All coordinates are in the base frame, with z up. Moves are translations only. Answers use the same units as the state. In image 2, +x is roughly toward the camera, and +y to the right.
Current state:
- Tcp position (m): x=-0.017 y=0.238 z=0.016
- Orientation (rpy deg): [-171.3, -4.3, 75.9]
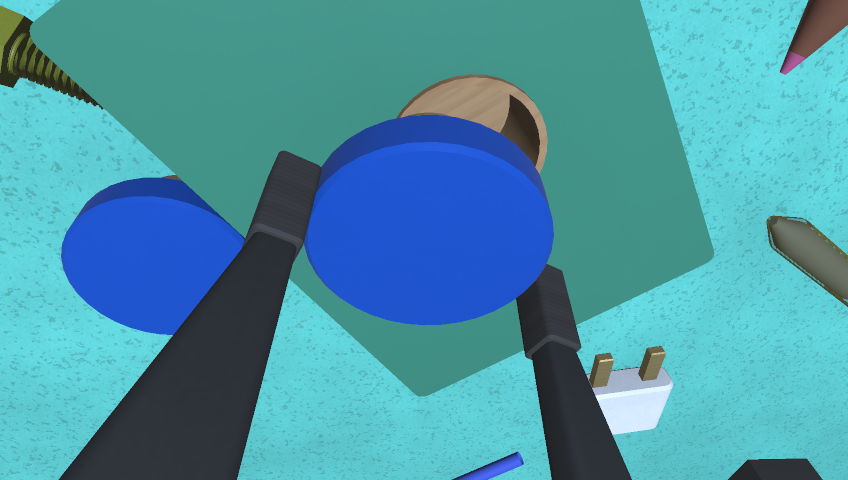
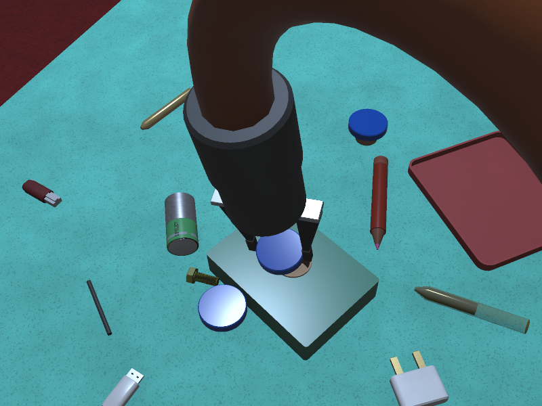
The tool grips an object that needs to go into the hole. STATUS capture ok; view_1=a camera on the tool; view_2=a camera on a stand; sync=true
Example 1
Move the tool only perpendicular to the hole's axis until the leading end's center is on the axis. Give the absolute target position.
x=-0.019 y=0.247 z=0.016
